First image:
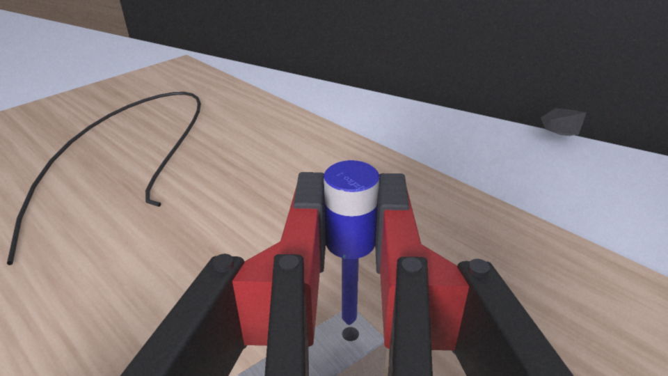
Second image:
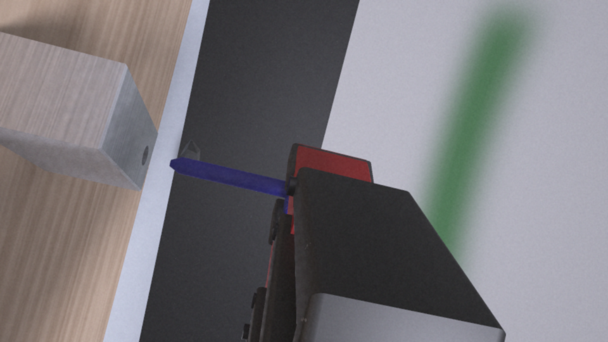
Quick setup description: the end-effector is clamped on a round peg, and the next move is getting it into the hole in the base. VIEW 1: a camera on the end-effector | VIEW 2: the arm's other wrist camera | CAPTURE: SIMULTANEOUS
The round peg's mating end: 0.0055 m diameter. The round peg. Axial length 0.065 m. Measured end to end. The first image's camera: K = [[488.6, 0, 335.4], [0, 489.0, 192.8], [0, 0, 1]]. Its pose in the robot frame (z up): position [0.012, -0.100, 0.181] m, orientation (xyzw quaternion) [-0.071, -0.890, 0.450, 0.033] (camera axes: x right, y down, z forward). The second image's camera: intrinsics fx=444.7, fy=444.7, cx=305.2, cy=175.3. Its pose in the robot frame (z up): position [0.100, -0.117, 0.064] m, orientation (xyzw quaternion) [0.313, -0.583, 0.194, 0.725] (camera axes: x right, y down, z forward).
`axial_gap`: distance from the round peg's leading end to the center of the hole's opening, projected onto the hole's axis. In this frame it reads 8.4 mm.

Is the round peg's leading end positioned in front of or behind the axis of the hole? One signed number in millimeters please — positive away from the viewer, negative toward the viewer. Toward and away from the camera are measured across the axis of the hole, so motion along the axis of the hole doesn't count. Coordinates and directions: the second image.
-1.5
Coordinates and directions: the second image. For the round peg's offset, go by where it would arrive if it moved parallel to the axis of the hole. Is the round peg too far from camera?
No
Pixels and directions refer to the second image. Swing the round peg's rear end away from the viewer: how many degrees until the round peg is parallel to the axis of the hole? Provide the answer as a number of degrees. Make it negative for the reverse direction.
0
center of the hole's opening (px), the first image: x=350, y=333
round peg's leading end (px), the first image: x=349, y=322
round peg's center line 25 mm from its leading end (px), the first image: x=350, y=273
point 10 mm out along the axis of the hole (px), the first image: x=350, y=316
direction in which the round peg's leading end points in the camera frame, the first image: [0.01, 0.81, 0.59]
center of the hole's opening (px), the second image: x=145, y=155
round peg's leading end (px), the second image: x=170, y=162
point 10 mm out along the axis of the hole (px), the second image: x=176, y=162
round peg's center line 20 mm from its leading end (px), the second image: x=232, y=177
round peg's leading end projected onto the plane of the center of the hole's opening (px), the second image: x=143, y=156
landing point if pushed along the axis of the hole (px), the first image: x=349, y=337
